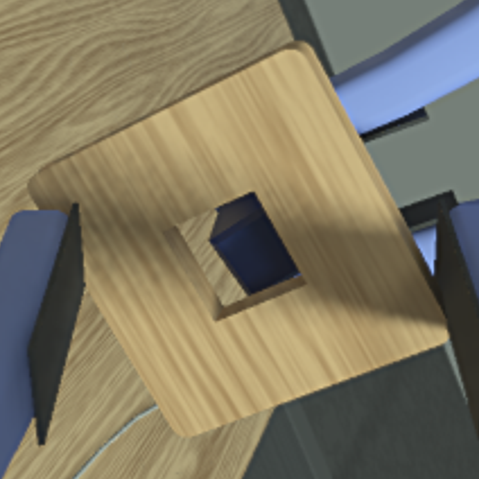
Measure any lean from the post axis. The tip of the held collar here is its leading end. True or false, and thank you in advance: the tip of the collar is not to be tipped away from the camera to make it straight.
False

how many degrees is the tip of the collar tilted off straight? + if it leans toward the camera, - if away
+9°

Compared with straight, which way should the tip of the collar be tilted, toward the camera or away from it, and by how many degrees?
Away from the camera, 9°

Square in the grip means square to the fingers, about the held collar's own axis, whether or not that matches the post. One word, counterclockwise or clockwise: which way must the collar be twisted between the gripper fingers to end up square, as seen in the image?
clockwise

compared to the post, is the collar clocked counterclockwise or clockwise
clockwise

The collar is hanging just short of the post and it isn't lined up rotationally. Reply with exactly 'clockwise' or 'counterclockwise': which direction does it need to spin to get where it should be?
counterclockwise

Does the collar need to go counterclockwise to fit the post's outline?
Yes

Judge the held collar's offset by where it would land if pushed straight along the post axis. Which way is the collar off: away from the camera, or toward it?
toward

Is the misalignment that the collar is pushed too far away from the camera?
No

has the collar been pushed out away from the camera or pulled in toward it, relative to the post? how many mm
pulled in toward the camera, 2.6 mm

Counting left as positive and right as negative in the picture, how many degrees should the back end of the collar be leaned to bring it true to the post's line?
-9°

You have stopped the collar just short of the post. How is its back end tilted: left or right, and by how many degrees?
Left, 9°

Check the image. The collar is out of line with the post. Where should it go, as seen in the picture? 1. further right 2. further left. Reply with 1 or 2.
1

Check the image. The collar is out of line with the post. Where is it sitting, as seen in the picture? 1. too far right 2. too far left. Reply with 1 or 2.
2

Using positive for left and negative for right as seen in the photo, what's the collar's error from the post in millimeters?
+2.7 mm
